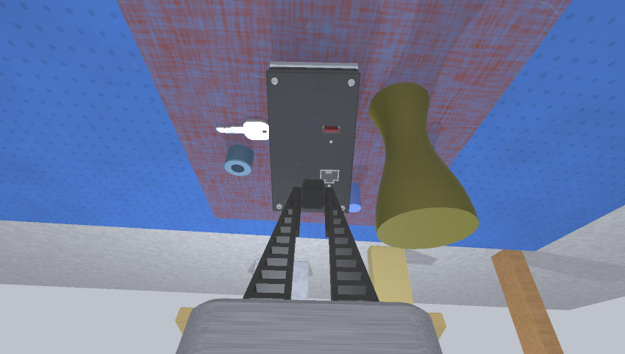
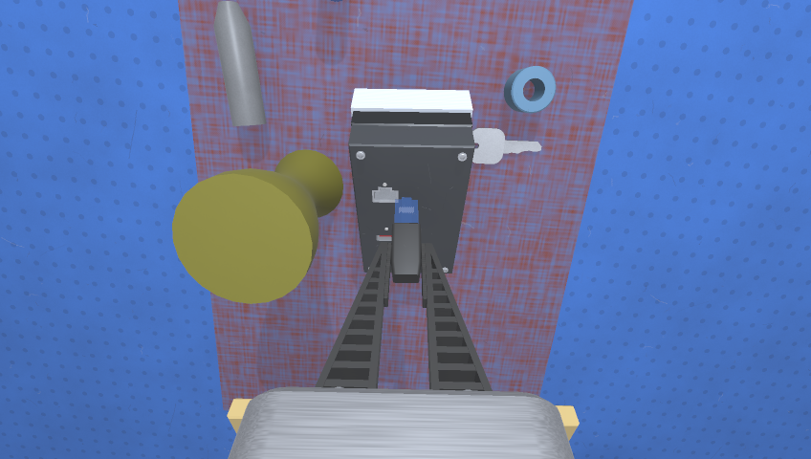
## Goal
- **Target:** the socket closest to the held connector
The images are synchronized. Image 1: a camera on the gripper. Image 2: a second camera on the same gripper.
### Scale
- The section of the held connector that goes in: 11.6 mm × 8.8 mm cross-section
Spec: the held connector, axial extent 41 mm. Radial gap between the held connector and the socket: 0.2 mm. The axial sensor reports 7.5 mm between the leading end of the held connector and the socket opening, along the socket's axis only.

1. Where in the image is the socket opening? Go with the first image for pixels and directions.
(329, 175)

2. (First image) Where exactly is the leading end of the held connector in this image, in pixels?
(313, 183)

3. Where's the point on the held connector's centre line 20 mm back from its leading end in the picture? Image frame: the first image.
(313, 190)

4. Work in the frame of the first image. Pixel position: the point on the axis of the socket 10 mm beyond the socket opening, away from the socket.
(330, 181)

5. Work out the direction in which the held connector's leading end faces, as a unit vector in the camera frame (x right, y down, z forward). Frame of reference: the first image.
[0.02, -0.21, 0.98]

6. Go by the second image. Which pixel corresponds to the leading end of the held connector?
(406, 202)

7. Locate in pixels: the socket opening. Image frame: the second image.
(385, 196)

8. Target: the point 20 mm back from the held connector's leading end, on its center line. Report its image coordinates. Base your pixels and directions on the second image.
(406, 237)

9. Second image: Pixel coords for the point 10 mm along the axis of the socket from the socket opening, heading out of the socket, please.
(384, 209)

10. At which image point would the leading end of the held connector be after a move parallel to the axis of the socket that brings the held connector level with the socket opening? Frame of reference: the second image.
(406, 192)

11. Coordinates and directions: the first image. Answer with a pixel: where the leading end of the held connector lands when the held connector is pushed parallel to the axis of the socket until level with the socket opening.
(314, 178)

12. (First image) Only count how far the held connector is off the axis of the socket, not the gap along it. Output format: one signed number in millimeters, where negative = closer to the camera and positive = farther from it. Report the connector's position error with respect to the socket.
2.3

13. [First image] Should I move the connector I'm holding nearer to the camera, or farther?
I should move it nearer.

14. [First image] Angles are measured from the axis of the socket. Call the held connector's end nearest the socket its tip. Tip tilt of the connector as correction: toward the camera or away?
As correction, the tip should be tilted 14° toward the camera.

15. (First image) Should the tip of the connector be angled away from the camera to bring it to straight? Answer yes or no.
no
